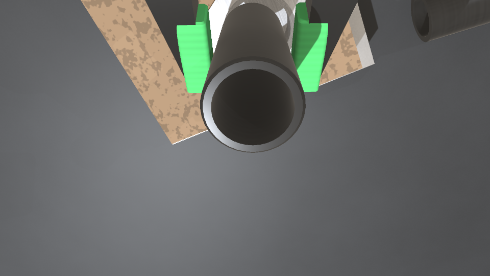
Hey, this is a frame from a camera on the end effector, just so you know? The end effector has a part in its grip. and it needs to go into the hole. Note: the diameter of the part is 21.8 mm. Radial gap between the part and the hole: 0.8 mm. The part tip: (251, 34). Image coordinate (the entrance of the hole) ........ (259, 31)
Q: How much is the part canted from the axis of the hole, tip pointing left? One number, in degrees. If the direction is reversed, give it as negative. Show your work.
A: Tip at (251, 34)
50 mm back along its center line: (252, 86)
If it were straight, that would be at (252, 86)
The difference has a component of 0.0 px left
At about 4.24 px/mm, that's 0.0 / 4.24 = 0.0 mm
Its tail end leans asin(0.0 / 50) = 0° that way
Answer: 0
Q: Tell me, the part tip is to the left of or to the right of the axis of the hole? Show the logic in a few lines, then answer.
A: Tip at (251, 34), hole at (259, 31)
Gap along the axis ≈ 6.8 mm
Pushed straight in, it lands at (251, 30)
Its miss has a component of 7.9 px left
Scale that way ≈ 2.68 px/mm
Offset = 7.9 / 2.68 = 2.9 mm
Answer: left
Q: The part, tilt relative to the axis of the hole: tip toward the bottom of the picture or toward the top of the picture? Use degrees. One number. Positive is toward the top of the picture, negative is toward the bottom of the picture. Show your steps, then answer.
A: Tip at (251, 34)
50 mm back along its center line: (252, 86)
If it were straight, that would be at (252, 86)
The difference has a component of 0.0 px toward the bottom of the picture
At about 3.99 px/mm, that's 0.0 / 3.99 = 0.0 mm
Its tail end leans asin(0.0 / 50) = 0° that way
Answer: 0
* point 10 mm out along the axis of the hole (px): (260, 37)
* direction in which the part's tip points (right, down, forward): [0.01, -0.49, 0.87]
